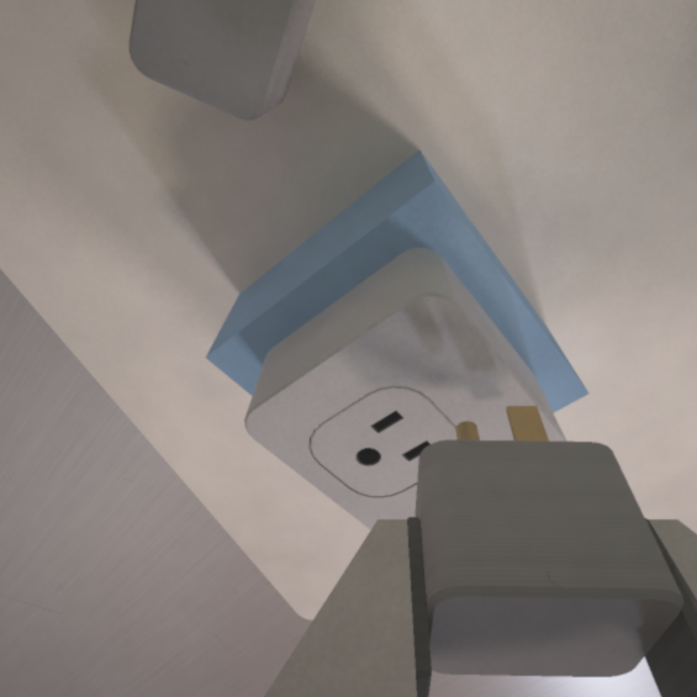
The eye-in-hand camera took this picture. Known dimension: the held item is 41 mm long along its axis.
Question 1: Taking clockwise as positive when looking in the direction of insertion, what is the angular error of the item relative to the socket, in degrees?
38°
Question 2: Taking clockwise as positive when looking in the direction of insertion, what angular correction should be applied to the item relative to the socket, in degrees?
-38°
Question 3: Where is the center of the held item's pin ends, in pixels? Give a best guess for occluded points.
(492, 427)
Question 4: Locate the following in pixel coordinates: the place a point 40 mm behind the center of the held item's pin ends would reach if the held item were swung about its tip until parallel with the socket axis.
(554, 621)
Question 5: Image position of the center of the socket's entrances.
(386, 446)
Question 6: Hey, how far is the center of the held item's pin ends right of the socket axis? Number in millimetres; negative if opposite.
25
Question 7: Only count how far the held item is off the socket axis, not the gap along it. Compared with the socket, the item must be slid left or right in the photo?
Left
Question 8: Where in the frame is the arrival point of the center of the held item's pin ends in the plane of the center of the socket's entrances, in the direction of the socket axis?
(484, 400)
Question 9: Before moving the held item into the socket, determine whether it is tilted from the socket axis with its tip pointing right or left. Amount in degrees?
right, 3°
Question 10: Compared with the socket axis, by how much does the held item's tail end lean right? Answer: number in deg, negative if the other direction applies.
-3
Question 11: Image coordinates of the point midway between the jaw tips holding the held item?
(519, 544)
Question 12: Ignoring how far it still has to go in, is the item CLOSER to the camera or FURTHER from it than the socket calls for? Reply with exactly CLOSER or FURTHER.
CLOSER
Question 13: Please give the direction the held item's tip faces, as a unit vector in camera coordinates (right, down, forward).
[0.02, -0.57, 0.82]
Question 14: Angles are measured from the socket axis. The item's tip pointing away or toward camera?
toward
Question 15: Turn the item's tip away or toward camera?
away
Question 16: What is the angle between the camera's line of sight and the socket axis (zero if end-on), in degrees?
46°
